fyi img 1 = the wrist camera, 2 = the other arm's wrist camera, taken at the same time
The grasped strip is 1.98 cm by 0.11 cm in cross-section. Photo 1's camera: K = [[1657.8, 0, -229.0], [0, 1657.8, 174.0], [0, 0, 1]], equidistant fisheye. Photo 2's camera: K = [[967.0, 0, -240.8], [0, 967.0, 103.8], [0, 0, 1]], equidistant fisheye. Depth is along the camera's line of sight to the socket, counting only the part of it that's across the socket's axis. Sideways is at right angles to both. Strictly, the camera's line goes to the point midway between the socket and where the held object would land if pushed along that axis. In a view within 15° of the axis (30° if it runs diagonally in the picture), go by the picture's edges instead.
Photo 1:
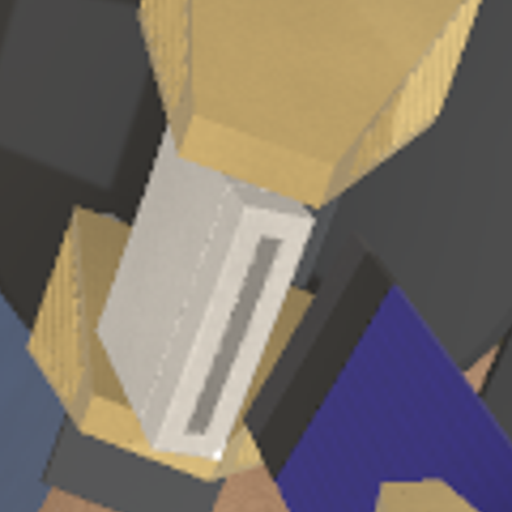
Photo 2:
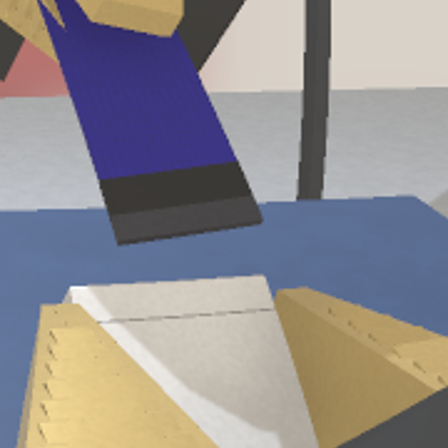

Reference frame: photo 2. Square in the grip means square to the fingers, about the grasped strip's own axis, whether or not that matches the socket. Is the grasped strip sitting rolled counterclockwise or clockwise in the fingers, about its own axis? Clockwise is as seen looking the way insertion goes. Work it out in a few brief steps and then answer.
Across its leading end, its midline runs from [118, 243] to [262, 221]
Square in the fingers, that would run from [127, 225] to [251, 239]
So it's rolled about 21° clockwise
Answer: Clockwise
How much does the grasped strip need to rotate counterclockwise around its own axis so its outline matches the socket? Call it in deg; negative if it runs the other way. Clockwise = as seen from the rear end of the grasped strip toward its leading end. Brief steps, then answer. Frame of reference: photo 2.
Across its leading end, its midline runs from [118, 243] to [262, 221]
Matched to the socket, that would run from [120, 236] to [258, 229]
So it's rolled about 9° clockwise
Answer: +9
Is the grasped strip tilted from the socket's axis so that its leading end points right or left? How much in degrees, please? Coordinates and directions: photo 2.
Right, 1°
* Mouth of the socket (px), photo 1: [233, 340]
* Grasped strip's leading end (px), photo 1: [301, 328]
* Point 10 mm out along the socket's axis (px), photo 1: [267, 396]
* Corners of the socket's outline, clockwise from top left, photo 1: [262, 238], [282, 242], [205, 436], [186, 433]
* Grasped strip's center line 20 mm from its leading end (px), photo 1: [375, 452]
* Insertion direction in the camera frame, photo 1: [-0.06, -0.40, 0.91]
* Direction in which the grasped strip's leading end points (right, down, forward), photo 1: [-0.01, -0.39, 0.92]
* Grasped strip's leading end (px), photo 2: [192, 232]
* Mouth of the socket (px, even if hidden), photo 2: [160, 295]
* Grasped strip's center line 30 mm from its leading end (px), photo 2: [129, 69]
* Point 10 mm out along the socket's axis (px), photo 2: [141, 228]
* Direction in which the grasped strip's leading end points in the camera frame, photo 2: [0.01, 0.70, -0.72]
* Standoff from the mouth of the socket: 7.7 mm
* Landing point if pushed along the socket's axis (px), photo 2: [208, 284]
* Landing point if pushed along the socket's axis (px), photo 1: [273, 287]
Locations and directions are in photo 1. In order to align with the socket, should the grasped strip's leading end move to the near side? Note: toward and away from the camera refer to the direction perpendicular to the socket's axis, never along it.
No
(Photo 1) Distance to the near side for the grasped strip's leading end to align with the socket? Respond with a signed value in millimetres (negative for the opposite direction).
-2.4
